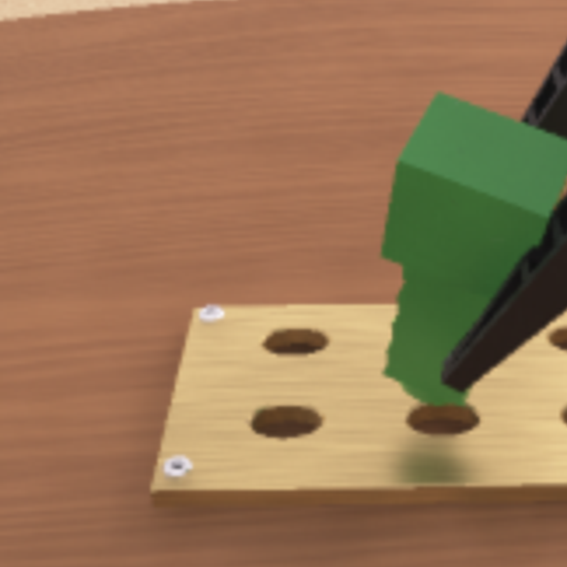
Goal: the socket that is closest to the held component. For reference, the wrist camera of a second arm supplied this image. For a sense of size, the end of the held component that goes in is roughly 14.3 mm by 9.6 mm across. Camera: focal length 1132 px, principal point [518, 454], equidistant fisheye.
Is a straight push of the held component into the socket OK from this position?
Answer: No. Swing the held component's rear end 8° left and 20° to the far side, pivoting on its tip. Turn it 21° counterclockwise, as seen from its rear end. Move the held component 3.3 mm right. Then guide it straight in.

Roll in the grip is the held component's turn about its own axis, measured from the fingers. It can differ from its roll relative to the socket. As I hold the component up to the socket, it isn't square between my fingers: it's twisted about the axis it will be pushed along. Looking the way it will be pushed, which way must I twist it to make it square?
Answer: Counterclockwise

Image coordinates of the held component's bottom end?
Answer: [428, 385]

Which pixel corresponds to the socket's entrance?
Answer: [442, 417]

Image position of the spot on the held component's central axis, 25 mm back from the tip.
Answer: [445, 320]

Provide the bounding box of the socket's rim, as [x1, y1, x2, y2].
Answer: [406, 401, 479, 434]

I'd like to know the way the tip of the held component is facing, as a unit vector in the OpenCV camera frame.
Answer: [-0.20, 0.47, 0.86]

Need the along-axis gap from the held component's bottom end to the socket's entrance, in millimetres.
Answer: 9.3

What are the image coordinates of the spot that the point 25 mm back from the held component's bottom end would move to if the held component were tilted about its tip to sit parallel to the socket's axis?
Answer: [429, 289]

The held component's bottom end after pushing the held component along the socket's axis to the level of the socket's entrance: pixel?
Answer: [428, 418]

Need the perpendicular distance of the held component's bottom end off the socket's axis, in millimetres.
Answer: 3.3
